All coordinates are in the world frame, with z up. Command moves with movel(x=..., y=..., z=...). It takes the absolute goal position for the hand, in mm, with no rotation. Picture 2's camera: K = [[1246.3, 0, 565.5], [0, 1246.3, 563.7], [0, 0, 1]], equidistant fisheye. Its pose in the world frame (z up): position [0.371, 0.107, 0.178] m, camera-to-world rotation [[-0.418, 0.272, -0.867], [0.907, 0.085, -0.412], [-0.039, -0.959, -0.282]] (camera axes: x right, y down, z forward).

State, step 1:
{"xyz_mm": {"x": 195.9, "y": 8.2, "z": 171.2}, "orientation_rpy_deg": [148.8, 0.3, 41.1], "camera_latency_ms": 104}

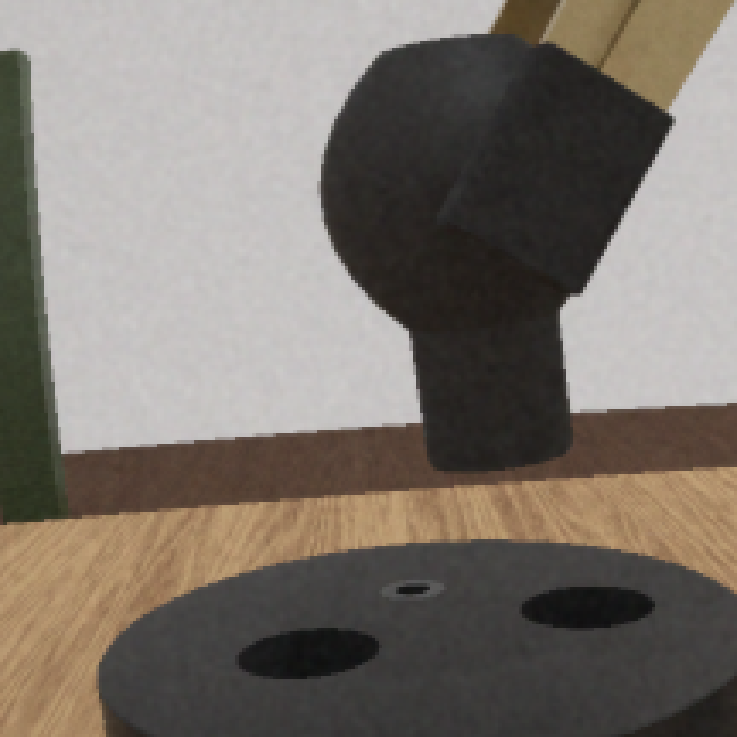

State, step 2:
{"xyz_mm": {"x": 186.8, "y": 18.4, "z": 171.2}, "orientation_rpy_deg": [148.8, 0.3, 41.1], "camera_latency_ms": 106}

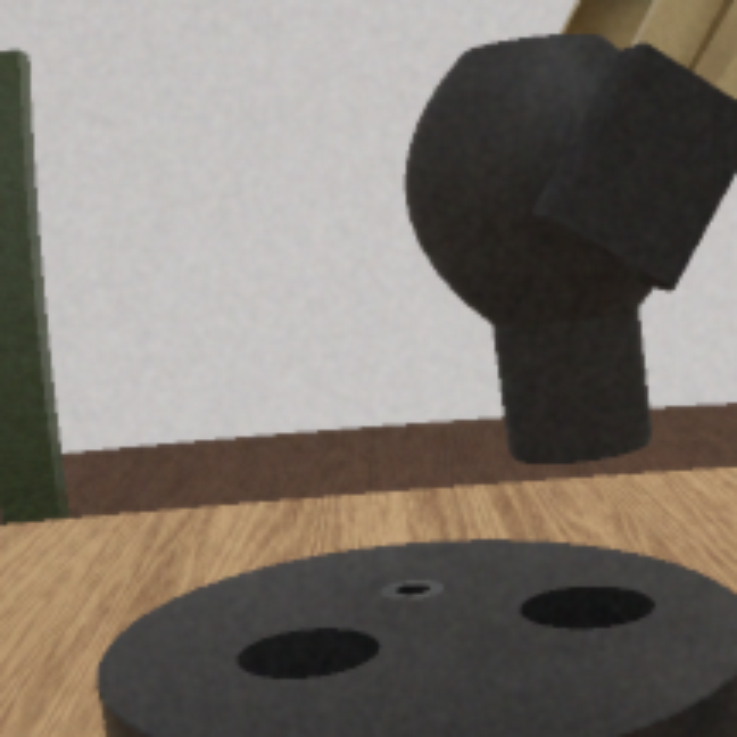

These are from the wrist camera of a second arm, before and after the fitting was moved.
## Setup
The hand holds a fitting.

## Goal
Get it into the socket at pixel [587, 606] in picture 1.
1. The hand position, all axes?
{"x": 186.8, "y": 18.4, "z": 171.2}

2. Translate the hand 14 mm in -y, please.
movel(x=186.8, y=4.4, z=171.2)

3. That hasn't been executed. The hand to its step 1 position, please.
movel(x=195.9, y=8.2, z=171.2)
